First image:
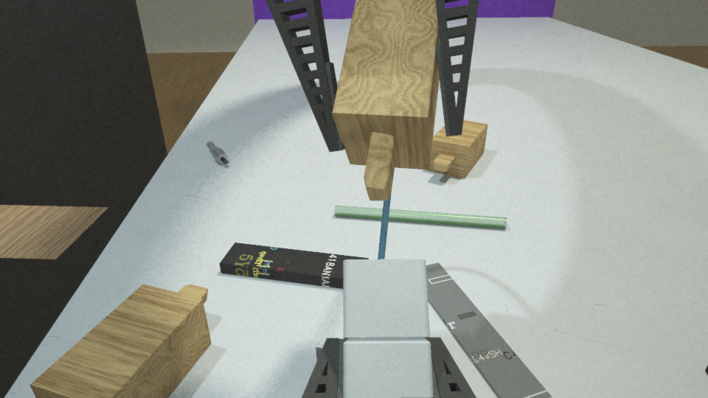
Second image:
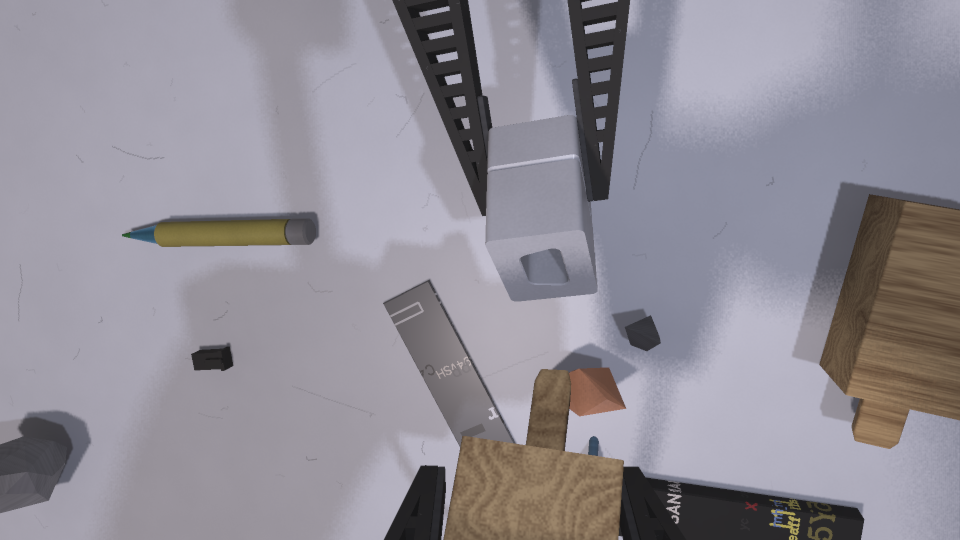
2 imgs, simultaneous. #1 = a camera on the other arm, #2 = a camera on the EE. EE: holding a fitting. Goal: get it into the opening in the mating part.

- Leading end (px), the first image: (376, 194)
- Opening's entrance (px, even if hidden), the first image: (382, 269)
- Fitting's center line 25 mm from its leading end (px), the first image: (386, 134)
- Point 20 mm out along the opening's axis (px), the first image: (380, 210)
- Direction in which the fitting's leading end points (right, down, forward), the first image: [-0.15, 0.91, -0.39]
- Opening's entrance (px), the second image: (544, 269)
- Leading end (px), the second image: (554, 376)
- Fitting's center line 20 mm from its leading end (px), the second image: (544, 461)
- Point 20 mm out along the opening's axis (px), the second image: (546, 339)
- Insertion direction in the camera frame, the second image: [0.02, -0.85, 0.53]
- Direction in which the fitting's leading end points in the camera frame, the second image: [0.17, -0.88, 0.44]
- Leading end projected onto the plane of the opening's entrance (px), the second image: (551, 278)
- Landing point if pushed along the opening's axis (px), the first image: (378, 272)

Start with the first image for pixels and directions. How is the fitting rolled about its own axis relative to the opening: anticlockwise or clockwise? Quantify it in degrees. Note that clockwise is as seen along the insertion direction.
9° clockwise

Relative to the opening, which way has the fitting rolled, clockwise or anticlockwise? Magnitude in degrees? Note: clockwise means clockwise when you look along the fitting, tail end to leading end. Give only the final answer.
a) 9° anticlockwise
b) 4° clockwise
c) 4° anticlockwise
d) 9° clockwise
d

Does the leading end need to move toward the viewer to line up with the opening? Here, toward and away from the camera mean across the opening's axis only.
Yes

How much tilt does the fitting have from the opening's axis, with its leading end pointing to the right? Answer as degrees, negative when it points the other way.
-9

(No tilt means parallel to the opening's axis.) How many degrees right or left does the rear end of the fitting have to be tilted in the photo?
9° left.

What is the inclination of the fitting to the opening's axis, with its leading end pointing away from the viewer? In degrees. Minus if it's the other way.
-3

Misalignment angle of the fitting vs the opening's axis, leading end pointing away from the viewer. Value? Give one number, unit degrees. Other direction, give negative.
-3

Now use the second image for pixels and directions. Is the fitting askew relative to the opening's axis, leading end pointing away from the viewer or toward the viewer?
Toward

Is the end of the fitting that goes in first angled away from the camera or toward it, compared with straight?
toward

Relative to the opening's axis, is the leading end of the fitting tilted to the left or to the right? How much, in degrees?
9° right

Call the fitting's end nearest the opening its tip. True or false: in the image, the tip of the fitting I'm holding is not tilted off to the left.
True
